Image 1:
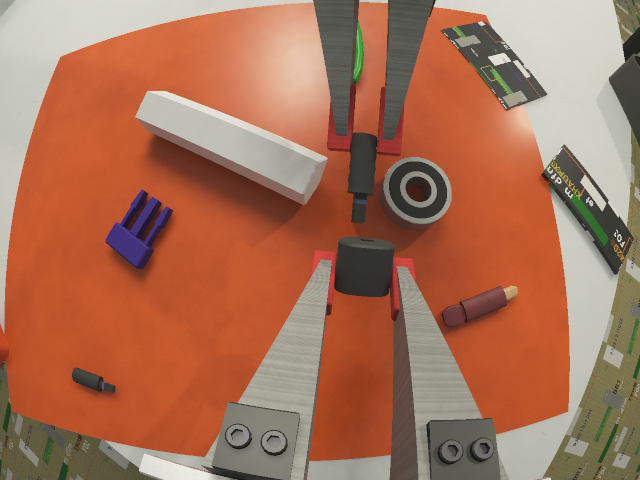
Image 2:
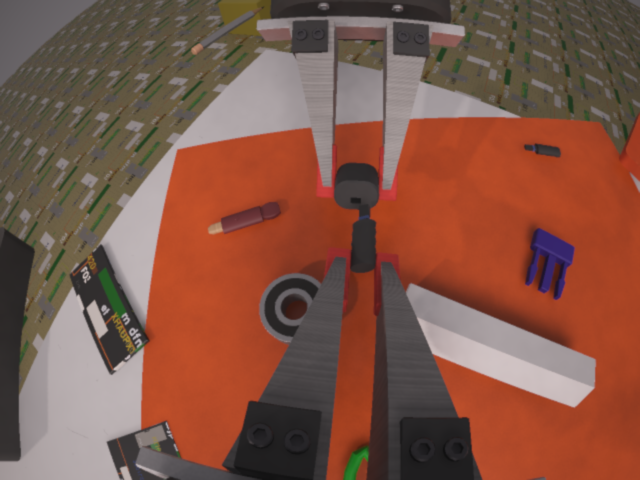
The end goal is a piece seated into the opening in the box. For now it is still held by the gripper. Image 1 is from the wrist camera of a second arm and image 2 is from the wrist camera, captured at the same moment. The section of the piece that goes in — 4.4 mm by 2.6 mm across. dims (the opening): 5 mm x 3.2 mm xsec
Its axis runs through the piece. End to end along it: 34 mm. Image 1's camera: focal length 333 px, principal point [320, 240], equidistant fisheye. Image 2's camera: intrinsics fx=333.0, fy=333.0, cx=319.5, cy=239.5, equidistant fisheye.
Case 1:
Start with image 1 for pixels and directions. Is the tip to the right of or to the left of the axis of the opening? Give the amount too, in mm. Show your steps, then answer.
Tip at [357, 222], opening at [367, 240]
Gap along the axis ≈ 6.4 mm
Pushed straight in, it lands at [356, 240]
Its miss has a component of 11.0 px to the left
Scale that way ≈ 2.66 px/mm
Offset = 11.0 / 2.66 = 4.1 mm
=> Left, 4.1 mm
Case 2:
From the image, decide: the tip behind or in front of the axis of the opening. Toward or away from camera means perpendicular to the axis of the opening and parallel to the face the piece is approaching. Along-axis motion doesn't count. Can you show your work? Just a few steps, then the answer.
Image 1: tip at [357, 222], opening at [367, 240]
Image 2: tip at [364, 206], opening at [355, 200]
Let g be the gap along the axis, d the offset away from image 1's camera, and s the offset to the right in image 1
s ≈ -4.1 mm
In image 1 it looks 6.0 mm out along the axis: 0.98 g + 0.18 d = 6.0
In image 2 it looks 2.5 mm out along the axis: 0.55 g + 0.83 d - 0.05 s = 2.5
Solving: g = 6.4 mm, d = -1.5 mm
=> In front
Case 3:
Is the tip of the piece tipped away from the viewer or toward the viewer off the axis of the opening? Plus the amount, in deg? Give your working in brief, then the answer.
If it were straight, the piece would be seen about 82° from end-on
It's seen about 92° from end-on
Its rear end leans 92 - 82 = 10° away from the viewer, so its tip points toward the viewer
=> Toward, 10°
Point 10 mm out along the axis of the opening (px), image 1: [369, 214]
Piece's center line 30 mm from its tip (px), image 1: [364, 144]
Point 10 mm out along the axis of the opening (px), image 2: [355, 213]
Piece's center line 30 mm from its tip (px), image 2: [362, 260]
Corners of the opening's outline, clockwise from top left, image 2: [350, 197], [361, 197], [360, 203], [350, 203]
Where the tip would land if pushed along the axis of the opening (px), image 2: [364, 198]
